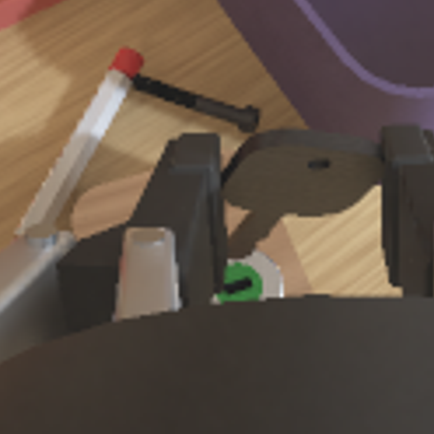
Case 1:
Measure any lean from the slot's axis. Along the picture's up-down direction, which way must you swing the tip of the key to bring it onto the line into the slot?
Upward
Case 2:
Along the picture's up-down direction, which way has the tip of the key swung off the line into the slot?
Downward
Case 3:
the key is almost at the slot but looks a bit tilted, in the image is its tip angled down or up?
its tip is angled down.
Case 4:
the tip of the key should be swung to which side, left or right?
right
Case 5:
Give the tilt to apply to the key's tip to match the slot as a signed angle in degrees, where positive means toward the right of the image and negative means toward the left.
+21°
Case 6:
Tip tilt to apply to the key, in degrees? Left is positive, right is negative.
-21°
